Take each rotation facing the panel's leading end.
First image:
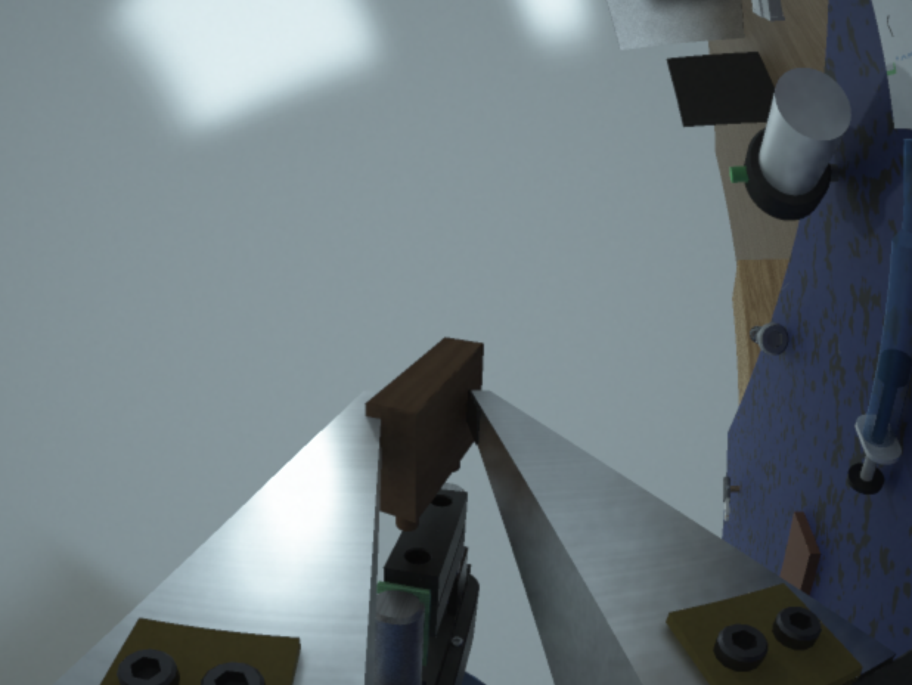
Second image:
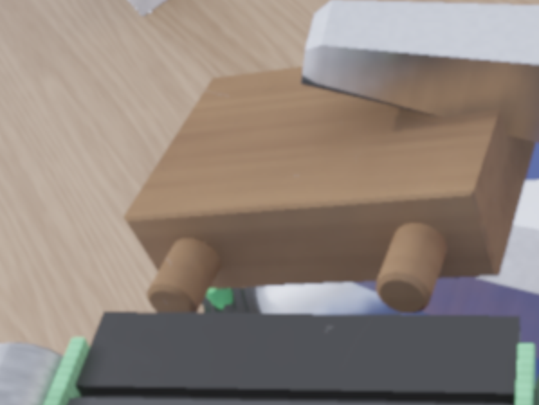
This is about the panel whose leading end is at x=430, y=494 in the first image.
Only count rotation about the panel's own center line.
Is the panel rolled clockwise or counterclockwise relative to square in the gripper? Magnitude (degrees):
28.3 deg counterclockwise
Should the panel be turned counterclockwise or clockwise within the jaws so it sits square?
clockwise
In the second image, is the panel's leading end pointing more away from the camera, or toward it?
toward
